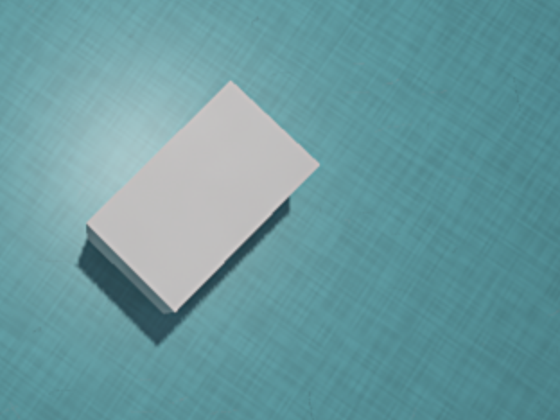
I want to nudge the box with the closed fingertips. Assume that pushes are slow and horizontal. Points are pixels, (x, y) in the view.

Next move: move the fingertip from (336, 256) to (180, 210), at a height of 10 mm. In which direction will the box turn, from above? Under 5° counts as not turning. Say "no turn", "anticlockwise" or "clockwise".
no turn
